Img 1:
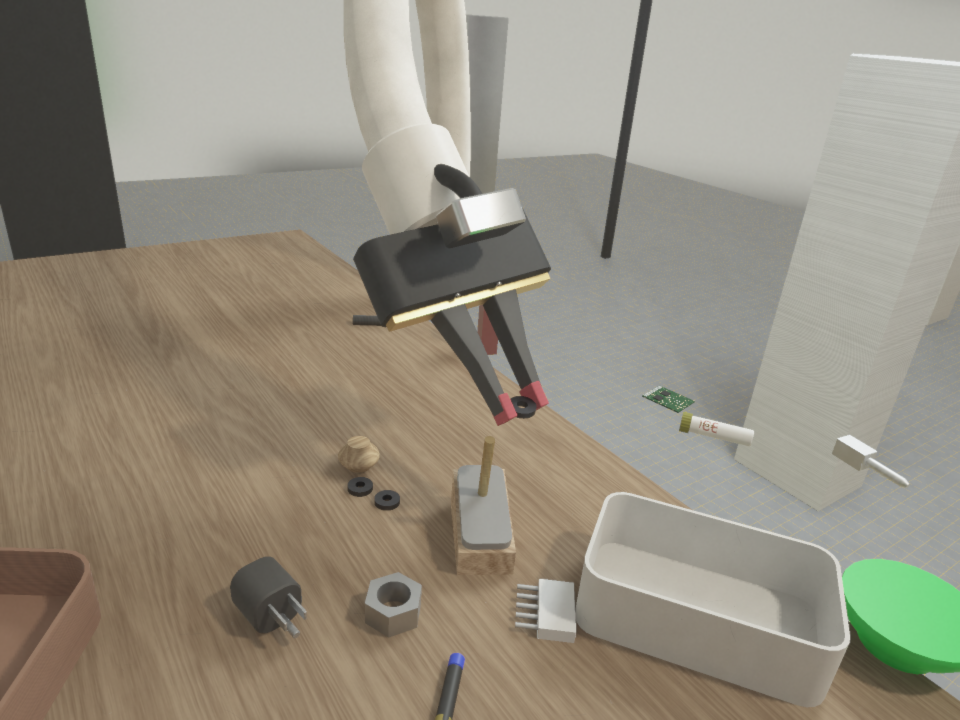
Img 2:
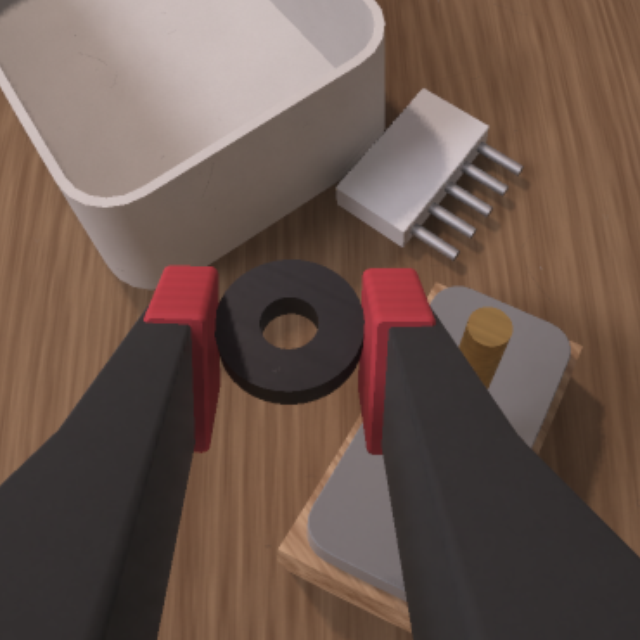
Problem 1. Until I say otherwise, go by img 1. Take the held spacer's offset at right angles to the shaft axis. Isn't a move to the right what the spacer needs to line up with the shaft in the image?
No
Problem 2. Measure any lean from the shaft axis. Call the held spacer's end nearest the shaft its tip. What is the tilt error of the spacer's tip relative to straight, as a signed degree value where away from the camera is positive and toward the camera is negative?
-5°
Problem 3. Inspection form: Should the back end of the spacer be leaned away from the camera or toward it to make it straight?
The back end should be leaned 5° toward the camera.
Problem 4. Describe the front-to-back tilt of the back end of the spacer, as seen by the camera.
Leaning away from the camera
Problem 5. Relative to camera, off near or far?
Far
